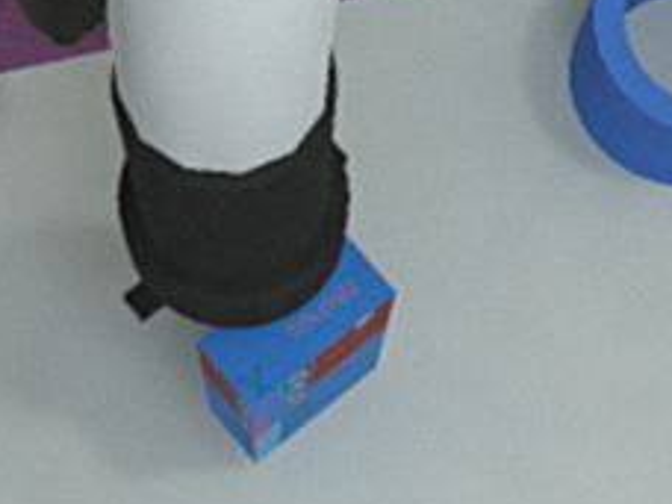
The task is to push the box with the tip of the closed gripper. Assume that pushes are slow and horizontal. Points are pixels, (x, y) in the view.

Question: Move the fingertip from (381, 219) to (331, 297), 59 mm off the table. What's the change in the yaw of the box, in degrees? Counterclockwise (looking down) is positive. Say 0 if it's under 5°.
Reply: 0
